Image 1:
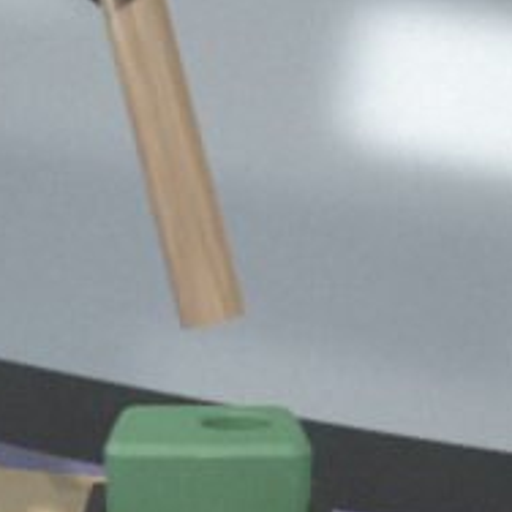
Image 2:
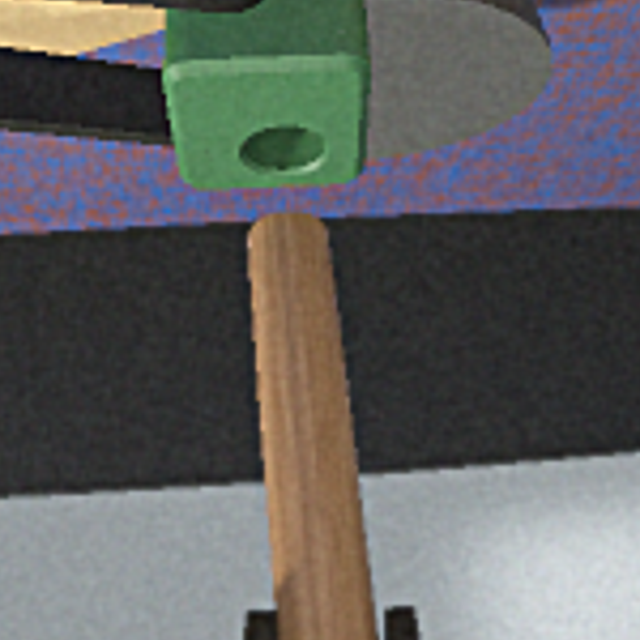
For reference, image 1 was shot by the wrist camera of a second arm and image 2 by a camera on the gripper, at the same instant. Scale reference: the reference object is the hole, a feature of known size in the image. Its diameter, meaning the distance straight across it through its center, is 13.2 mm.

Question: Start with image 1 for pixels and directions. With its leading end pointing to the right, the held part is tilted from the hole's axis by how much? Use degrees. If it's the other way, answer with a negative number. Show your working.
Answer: Leading end at (213, 321)
50 mm back along its center line: (147, 61)
If it were straight, that would be at (213, 50)
The difference has a component of 66.2 px to the left
At about 5.4 px/mm, that's 66.2 / 5.4 = 12.3 mm
Its rear end leans asin(12.3 / 50) = 14° that way, so its leading end points to the right
=> 14

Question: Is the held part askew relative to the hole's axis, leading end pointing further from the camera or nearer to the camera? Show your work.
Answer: If it were straight, the held part would be seen about 83° from end-on
It's seen about 85° from end-on
Its rear end leans 85 - 83 = 2° further from the camera, so its leading end points nearer to the camera
=> nearer

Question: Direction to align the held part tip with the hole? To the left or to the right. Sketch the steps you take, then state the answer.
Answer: Leading end at (213, 321), hole at (237, 420)
Gap along the axis ≈ 18.7 mm
Pushed straight in, it lands at (213, 420)
Its miss has a component of 23.9 px to the left
Scale that way ≈ 5.36 px/mm
Offset = 23.9 / 5.36 = 4.5 mm
=> right
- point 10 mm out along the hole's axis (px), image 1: (237, 368)
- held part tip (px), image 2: (288, 238)
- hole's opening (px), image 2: (284, 151)
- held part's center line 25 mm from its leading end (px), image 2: (301, 369)
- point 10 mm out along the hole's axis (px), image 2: (286, 204)
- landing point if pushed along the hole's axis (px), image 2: (283, 136)
